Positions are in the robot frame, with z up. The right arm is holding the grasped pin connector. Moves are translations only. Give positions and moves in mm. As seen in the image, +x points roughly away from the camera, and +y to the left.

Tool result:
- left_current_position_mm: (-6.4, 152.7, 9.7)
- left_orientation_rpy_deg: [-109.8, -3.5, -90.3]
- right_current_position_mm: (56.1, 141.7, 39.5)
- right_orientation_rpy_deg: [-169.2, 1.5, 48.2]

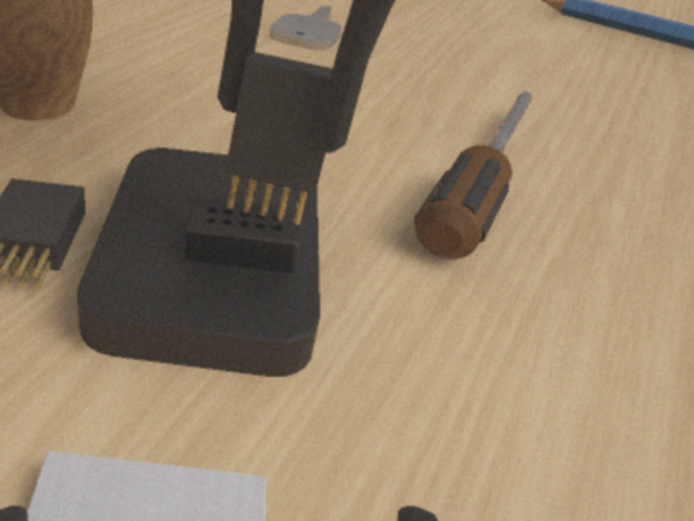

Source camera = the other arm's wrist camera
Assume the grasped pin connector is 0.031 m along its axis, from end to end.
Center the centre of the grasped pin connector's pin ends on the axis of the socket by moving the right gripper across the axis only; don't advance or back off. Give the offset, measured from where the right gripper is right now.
(0.6, 3.9, 0.0)

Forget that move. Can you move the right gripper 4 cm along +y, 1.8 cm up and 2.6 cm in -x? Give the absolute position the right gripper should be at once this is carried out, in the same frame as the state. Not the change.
(30.1, 181.7, 57.5)
